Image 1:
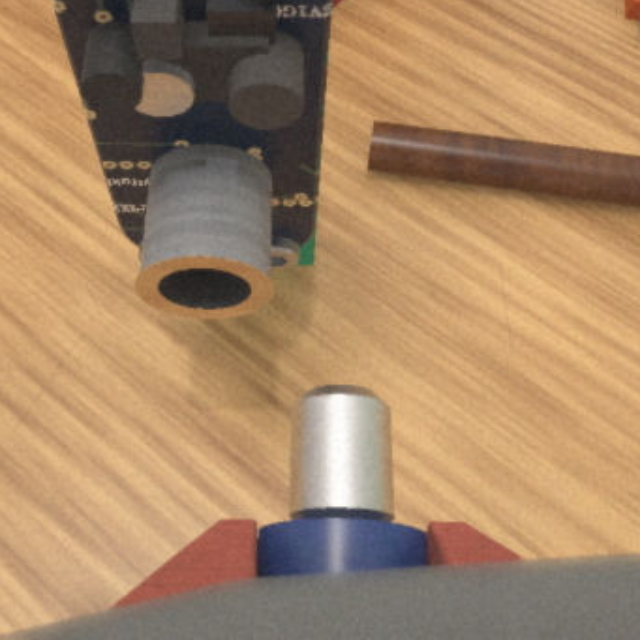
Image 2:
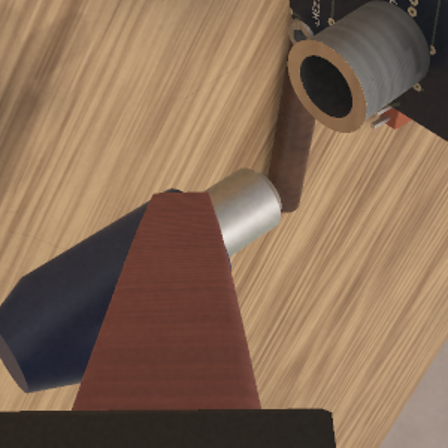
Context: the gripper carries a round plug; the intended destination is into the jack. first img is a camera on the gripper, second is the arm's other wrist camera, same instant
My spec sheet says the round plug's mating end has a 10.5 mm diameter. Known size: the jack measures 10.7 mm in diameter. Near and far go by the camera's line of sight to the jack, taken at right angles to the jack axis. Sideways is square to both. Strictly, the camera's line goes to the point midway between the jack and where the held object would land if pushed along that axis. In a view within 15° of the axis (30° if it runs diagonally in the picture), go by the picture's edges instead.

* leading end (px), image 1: (340, 395)
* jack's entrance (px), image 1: (204, 289)
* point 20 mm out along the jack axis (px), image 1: (194, 467)
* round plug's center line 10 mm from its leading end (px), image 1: (341, 492)
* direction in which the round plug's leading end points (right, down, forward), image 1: [0.03, -0.86, 0.51]
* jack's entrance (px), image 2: (325, 86)
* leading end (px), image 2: (265, 192)
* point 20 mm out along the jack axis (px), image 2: (228, 152)
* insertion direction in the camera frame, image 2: [0.78, -0.46, 0.43]
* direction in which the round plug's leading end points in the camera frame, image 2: [0.80, -0.42, 0.42]
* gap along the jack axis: 12.1 mm
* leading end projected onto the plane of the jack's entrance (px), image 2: (318, 154)
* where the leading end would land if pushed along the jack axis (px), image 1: (337, 292)
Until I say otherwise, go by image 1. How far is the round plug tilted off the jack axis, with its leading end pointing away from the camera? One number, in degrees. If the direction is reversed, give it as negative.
-2
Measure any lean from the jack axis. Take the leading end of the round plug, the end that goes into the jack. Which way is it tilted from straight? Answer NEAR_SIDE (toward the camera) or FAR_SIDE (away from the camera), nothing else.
NEAR_SIDE
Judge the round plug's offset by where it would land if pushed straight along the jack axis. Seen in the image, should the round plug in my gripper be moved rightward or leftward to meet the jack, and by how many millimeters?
Leftward, 15.1 mm
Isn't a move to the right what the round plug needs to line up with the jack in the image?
No
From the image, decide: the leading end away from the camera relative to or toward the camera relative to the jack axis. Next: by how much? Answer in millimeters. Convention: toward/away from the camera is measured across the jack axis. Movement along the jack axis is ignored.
0.3 mm away
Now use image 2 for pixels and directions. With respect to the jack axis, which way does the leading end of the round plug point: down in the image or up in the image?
down
